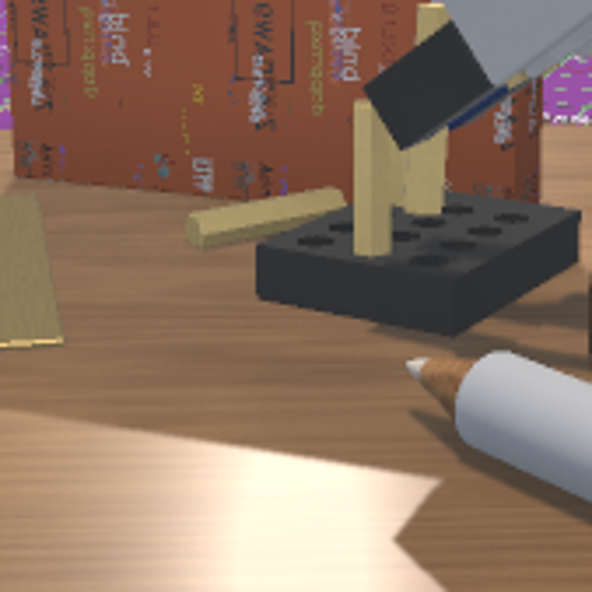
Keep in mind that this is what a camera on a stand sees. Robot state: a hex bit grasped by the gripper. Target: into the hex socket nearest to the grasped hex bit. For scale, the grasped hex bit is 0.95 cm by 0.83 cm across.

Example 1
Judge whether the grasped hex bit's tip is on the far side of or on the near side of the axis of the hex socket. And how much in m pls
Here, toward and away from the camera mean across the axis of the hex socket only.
Hard to tell from this view: probably between 0.004 m to the near side and 0.007 m to the far side. A closer look or another angle would help.

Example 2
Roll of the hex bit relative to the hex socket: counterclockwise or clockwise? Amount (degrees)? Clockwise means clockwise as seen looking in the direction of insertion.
Hard to tell from this view: somewhere between 7° clockwise and 31° counterclockwise. I'd look again from closer, or from another side.

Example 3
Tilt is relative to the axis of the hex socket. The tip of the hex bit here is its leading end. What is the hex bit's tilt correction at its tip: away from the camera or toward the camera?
The tip needs 6° away from the camera.

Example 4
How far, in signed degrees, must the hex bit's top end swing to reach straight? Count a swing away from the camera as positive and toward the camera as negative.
-6°
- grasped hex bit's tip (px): (422, 212)
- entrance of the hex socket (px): (429, 260)
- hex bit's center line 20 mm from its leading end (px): (429, 123)
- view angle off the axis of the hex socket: 73°
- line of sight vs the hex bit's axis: 81°
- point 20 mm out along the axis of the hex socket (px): (430, 173)
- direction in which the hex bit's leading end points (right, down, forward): [-0.07, 0.99, 0.13]

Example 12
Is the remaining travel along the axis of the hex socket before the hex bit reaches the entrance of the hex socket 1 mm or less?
no
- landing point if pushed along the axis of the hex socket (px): (422, 263)
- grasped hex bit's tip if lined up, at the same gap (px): (429, 210)
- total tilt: 7°
